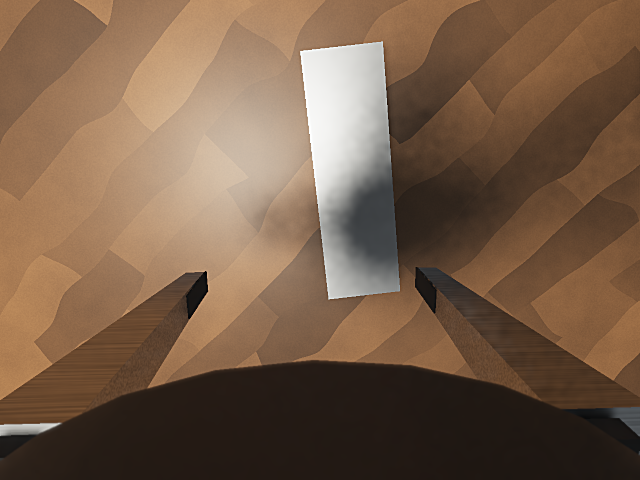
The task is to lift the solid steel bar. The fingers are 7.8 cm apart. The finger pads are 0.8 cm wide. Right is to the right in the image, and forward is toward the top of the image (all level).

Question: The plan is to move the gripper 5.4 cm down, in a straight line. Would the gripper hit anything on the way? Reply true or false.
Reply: false
